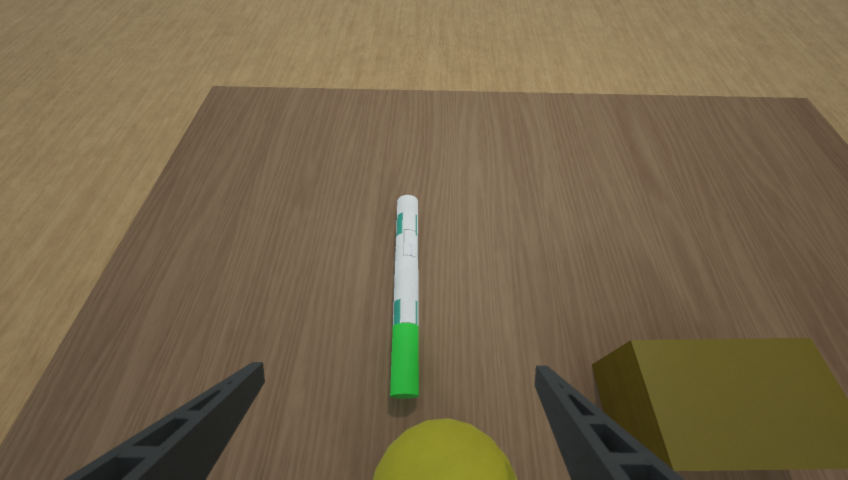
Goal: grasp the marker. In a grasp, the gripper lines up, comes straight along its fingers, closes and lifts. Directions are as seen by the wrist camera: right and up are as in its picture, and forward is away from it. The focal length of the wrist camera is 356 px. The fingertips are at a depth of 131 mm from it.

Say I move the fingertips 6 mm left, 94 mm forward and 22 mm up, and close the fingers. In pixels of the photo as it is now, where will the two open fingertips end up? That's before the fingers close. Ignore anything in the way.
(320, 283) and (479, 284)

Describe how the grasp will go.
The fingers miss it, and close on air.

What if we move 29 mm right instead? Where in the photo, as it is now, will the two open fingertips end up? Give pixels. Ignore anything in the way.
(342, 372) and (614, 375)

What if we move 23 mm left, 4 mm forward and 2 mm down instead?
(207, 374) and (470, 378)

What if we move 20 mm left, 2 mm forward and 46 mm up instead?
(214, 247) and (481, 249)

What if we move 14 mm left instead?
(227, 372) and (498, 375)
